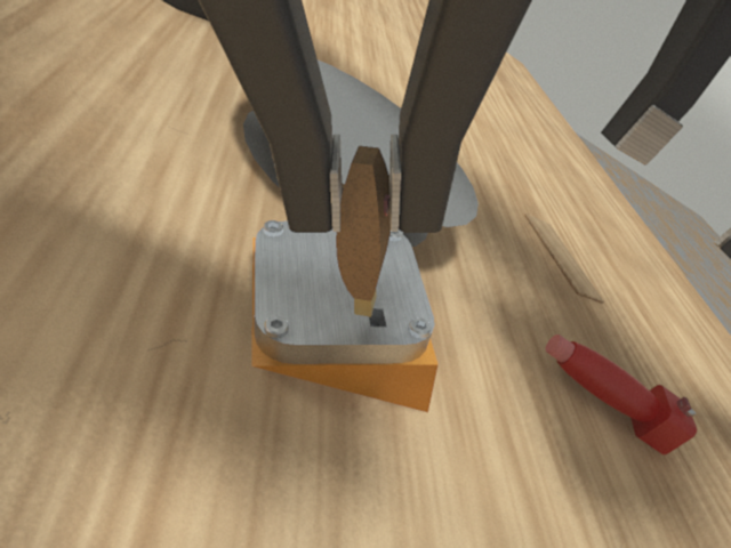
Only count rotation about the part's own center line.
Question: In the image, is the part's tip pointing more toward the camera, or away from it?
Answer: Away
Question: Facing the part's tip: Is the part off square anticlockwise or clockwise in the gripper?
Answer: Anticlockwise
